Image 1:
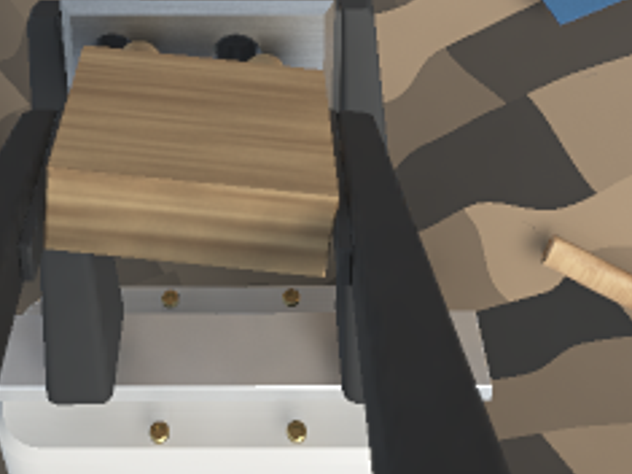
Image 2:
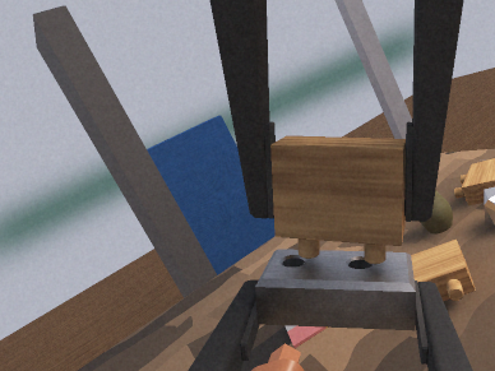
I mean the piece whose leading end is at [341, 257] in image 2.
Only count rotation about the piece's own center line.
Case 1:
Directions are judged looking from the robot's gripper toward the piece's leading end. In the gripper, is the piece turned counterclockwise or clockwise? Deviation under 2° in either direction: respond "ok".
clockwise
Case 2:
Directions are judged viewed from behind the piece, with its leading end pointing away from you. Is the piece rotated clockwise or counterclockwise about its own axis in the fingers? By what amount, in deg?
7° clockwise
